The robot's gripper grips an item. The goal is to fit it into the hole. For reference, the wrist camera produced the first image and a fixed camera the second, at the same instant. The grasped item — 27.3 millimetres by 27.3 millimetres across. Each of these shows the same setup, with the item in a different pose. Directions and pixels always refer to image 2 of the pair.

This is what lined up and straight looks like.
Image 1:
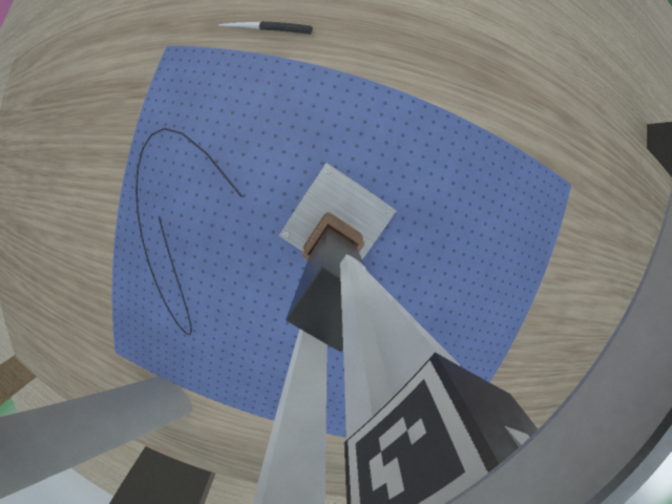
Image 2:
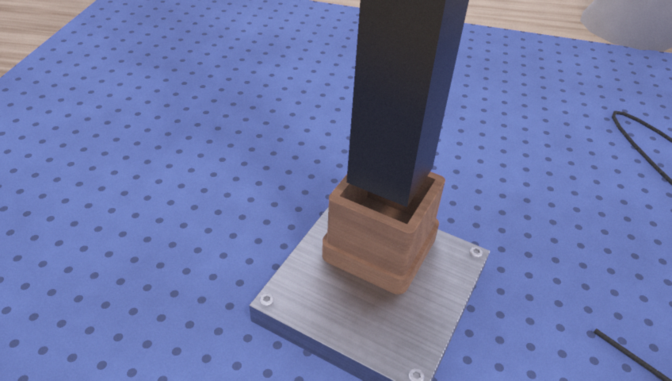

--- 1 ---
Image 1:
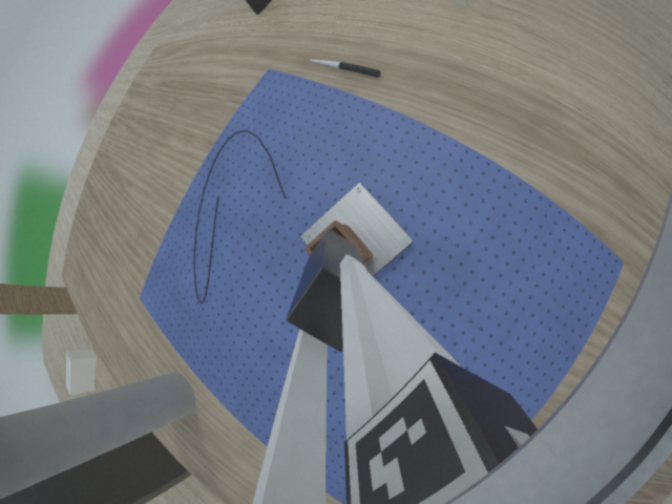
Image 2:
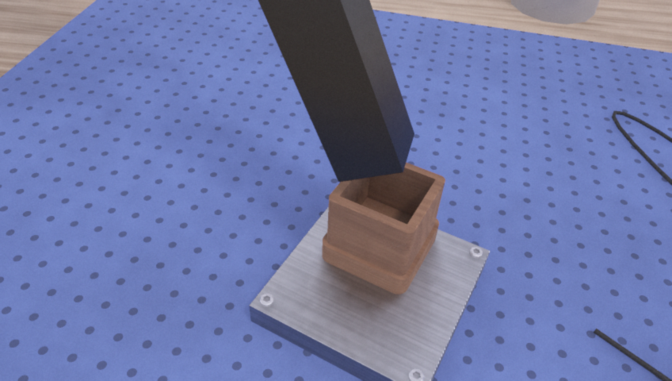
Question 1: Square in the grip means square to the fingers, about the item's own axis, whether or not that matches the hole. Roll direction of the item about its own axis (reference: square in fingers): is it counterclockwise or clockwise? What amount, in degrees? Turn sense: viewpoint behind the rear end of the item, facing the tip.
0°
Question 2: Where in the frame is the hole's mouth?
[388, 187]
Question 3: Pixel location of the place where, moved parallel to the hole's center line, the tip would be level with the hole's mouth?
[374, 186]
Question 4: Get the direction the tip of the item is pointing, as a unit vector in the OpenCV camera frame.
[0.35, 0.78, 0.51]

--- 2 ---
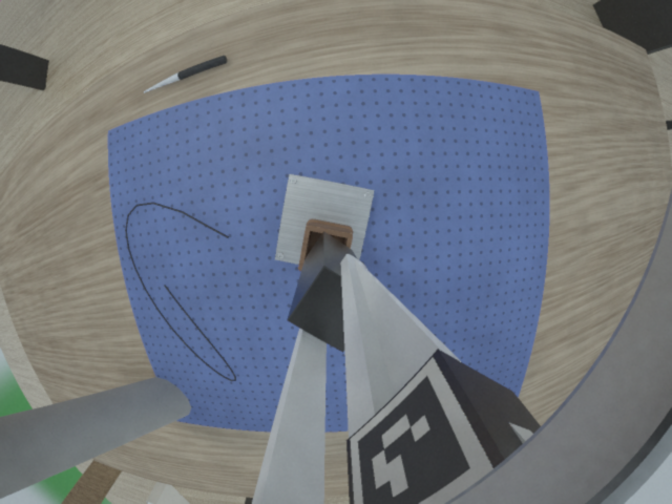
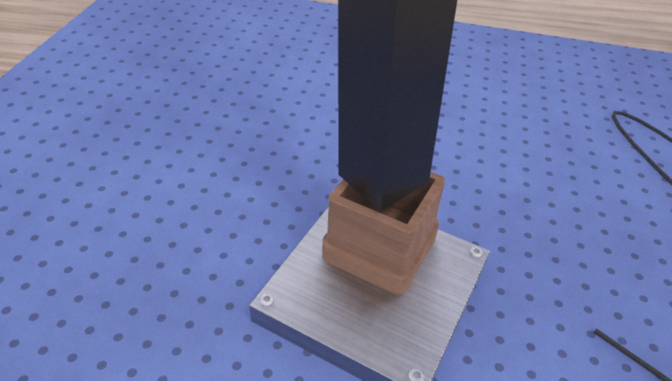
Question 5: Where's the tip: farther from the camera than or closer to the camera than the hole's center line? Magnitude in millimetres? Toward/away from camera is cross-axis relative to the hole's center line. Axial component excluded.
farther, 0.9 mm
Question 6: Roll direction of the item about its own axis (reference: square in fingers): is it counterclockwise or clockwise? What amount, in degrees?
0°
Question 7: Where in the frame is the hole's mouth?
[388, 187]
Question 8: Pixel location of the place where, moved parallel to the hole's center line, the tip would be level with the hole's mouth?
[382, 185]
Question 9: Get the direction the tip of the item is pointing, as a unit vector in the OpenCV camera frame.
[0.00, 0.71, 0.70]

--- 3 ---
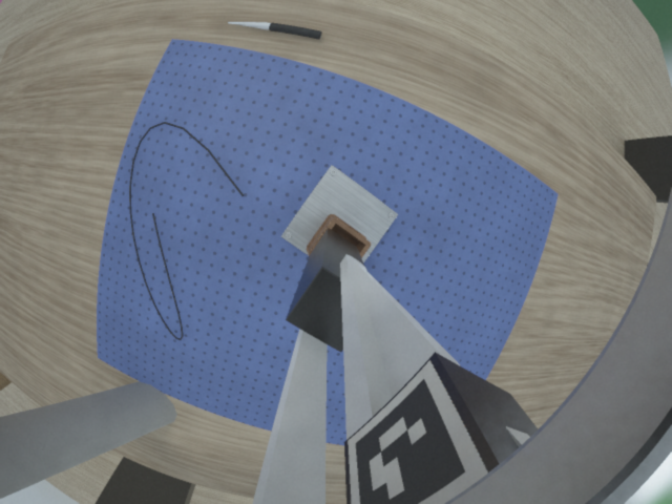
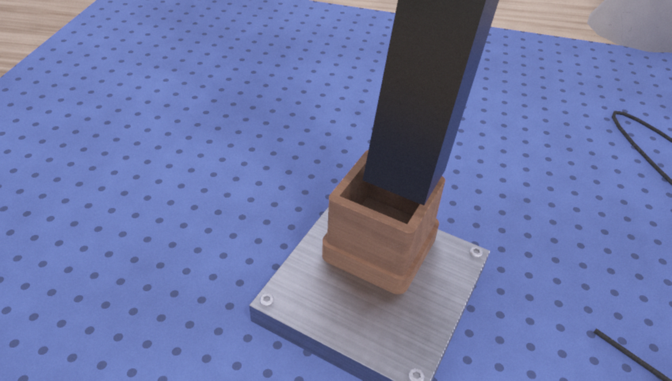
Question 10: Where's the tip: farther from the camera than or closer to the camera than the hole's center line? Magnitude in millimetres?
farther, 2.2 mm
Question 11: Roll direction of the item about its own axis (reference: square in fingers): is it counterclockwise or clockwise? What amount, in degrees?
0°
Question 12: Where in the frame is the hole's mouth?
[388, 187]
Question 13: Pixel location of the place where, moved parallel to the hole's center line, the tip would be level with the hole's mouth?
[402, 186]
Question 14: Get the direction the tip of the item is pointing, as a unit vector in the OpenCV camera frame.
[-0.12, 0.75, 0.65]

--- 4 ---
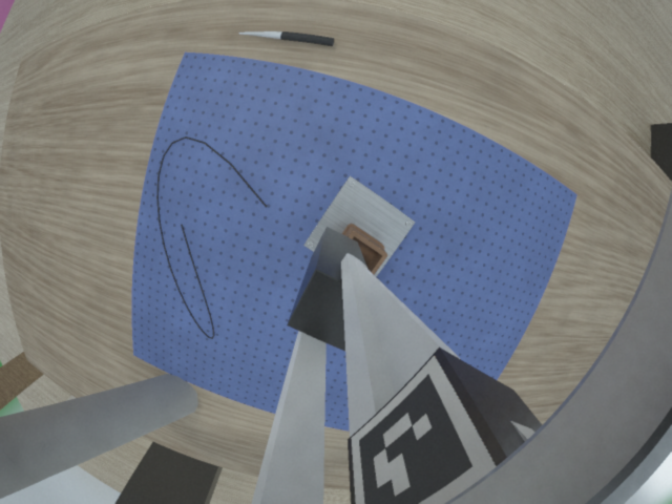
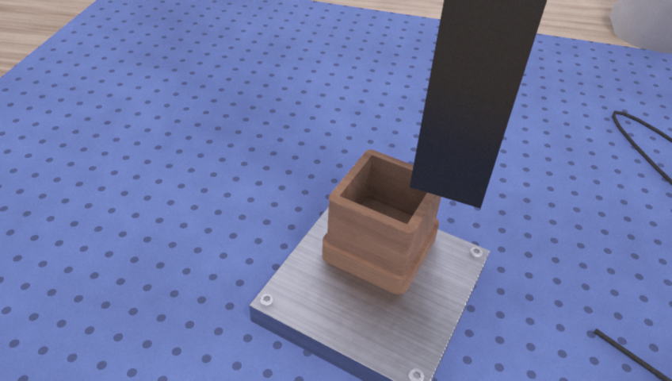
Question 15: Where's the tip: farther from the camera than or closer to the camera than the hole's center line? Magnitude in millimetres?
closer, 7.0 mm
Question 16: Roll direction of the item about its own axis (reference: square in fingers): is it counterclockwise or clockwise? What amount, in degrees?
counterclockwise, 7°
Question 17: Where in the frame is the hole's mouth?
[388, 187]
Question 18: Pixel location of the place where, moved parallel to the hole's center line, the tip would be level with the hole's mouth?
[444, 210]
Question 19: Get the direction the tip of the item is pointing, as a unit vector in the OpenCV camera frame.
[-0.04, 0.72, 0.69]

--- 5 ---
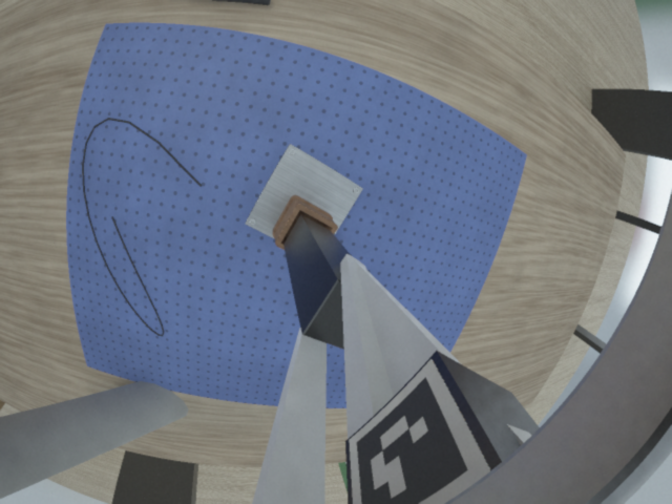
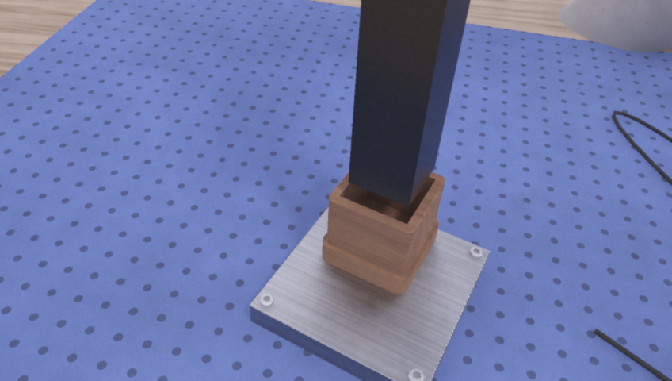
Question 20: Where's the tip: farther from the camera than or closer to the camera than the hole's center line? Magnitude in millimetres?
closer, 0.3 mm
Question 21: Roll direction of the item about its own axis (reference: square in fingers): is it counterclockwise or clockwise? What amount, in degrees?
counterclockwise, 3°
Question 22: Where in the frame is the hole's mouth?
[388, 187]
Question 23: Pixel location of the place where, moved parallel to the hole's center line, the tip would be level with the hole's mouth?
[390, 188]
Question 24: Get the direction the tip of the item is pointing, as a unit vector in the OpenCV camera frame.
[-0.04, 0.72, 0.70]
